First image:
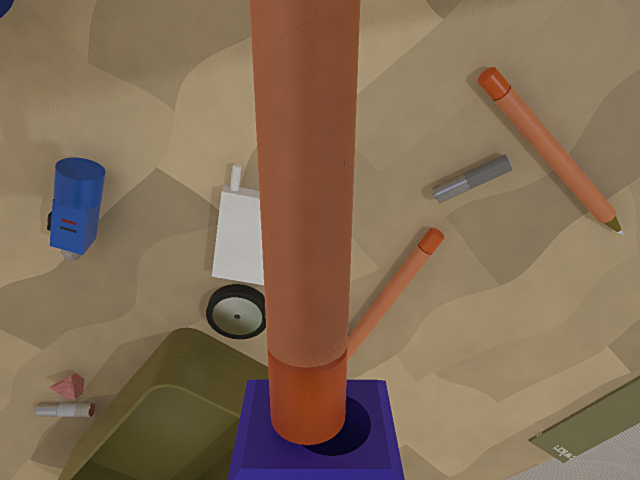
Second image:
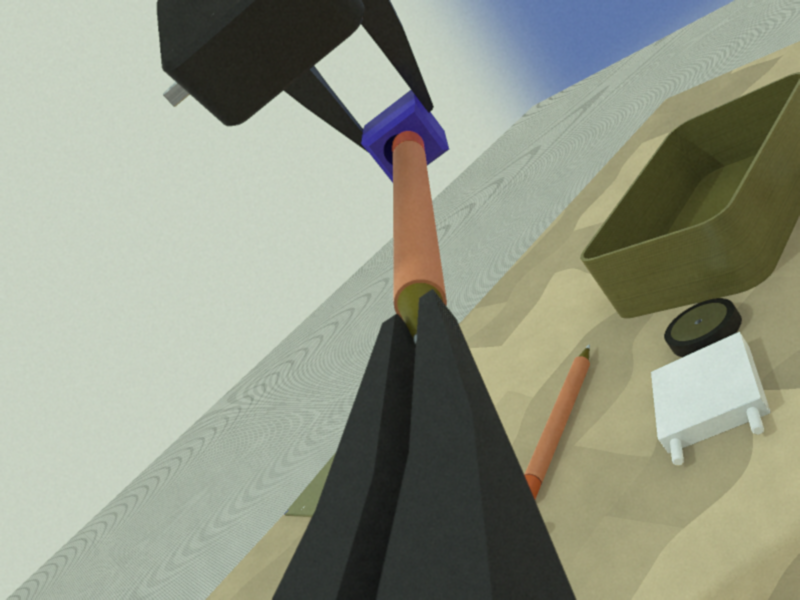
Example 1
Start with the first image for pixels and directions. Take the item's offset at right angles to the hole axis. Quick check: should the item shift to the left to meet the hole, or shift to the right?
It should shift to the right.
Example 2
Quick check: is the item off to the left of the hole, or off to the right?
It's off to the left.
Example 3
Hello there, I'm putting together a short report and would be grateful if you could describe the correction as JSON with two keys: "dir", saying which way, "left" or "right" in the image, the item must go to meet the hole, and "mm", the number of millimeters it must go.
{"dir": "right", "mm": 3.3}
